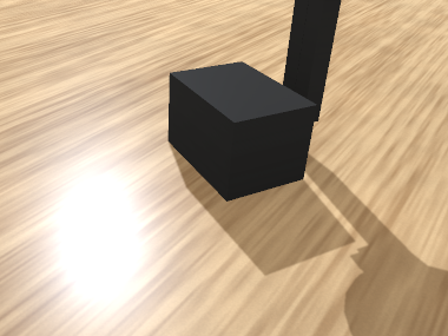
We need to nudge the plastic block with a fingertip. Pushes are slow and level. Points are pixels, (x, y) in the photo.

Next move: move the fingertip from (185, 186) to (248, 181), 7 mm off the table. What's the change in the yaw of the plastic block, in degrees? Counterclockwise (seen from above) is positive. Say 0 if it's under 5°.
22

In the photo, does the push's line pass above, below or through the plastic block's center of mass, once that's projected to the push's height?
Below it

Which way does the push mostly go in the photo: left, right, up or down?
right
